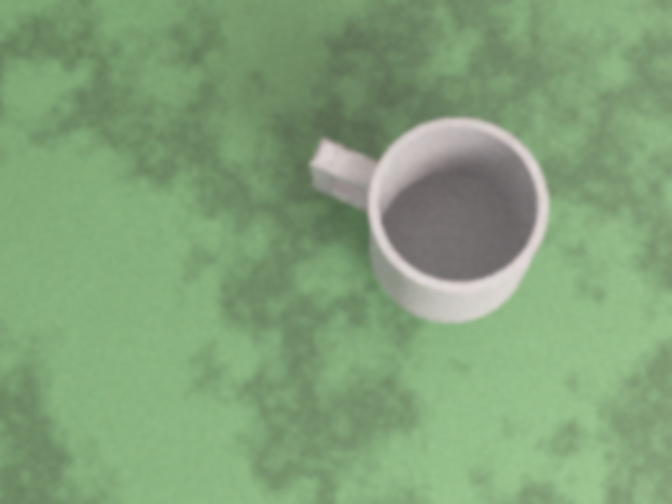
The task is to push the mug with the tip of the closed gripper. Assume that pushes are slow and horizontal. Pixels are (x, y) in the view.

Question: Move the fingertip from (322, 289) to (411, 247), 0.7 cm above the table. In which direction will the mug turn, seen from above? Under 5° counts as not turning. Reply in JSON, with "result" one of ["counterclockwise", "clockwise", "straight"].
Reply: {"result": "straight"}
